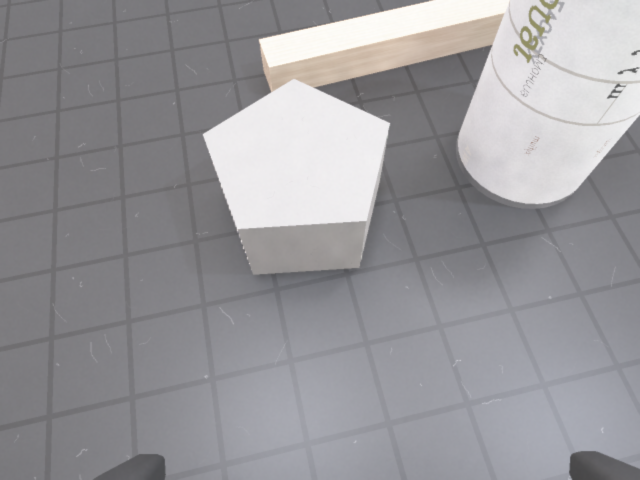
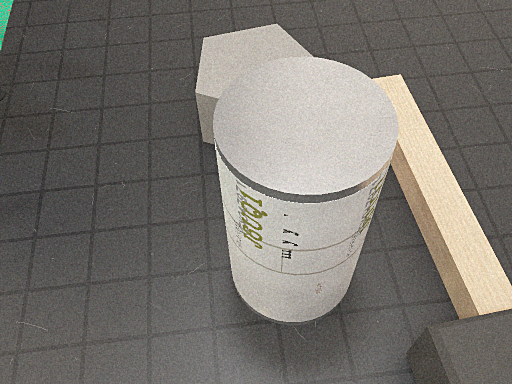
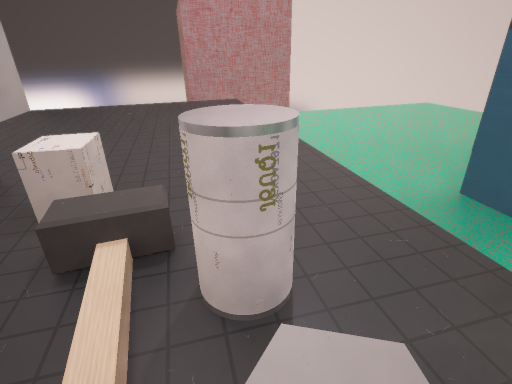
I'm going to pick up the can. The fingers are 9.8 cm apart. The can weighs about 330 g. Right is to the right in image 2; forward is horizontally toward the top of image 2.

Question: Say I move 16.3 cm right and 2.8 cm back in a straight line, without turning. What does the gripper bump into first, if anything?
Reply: The can
